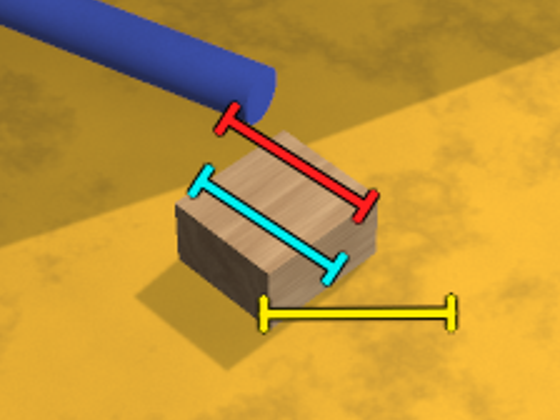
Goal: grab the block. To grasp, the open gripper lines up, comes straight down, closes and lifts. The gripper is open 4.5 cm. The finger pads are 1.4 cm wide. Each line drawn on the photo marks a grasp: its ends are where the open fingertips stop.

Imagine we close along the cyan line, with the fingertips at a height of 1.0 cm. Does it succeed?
Yes.
